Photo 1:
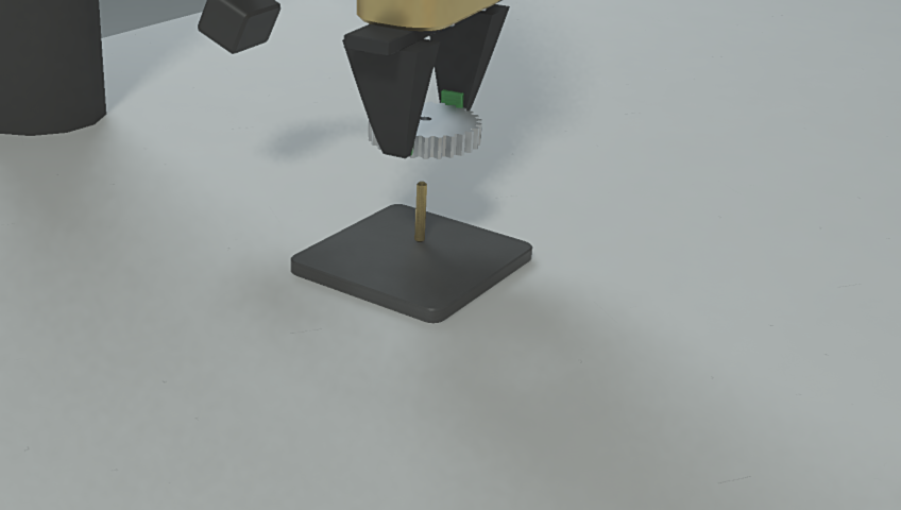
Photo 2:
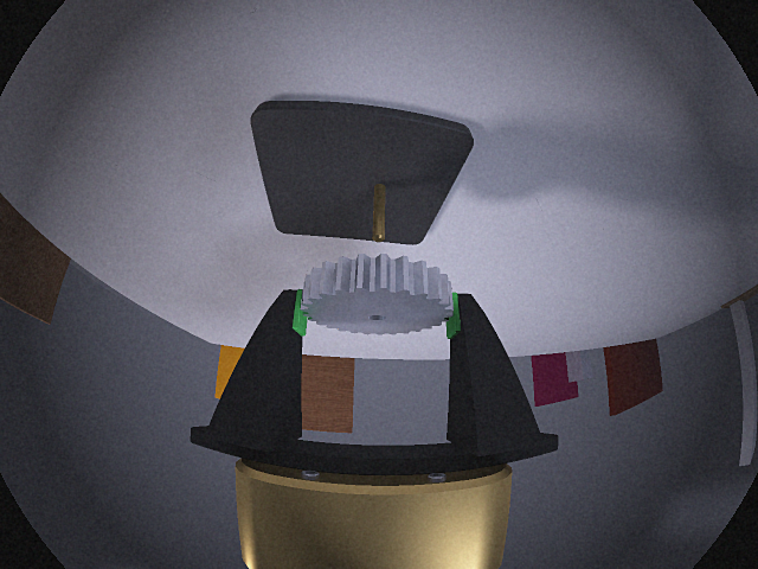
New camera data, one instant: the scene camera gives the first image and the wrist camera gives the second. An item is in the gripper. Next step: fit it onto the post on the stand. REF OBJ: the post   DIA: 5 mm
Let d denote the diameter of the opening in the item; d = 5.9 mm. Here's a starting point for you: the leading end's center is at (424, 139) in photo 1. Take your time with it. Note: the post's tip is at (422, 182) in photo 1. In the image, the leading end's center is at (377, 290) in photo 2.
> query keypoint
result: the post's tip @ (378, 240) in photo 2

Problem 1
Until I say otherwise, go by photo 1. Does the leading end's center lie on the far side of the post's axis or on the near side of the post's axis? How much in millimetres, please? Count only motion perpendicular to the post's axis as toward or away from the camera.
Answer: near side, 0.1 mm
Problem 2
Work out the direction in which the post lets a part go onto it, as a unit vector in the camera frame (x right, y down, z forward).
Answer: [-0.05, 0.90, 0.43]
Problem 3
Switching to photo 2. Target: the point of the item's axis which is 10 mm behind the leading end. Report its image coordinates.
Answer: (376, 317)
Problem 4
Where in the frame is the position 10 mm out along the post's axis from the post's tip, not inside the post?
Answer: (378, 262)
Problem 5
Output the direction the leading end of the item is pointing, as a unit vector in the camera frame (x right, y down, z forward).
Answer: [0.02, -0.91, 0.41]
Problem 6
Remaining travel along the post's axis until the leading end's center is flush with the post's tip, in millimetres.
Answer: 21.5 mm
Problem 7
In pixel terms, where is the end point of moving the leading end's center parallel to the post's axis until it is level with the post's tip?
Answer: (378, 240)
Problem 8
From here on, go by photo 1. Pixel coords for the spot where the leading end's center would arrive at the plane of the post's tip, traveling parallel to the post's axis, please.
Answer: (422, 182)
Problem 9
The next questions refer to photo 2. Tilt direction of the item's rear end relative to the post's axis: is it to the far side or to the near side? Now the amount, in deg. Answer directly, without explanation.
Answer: far side, 0.1°
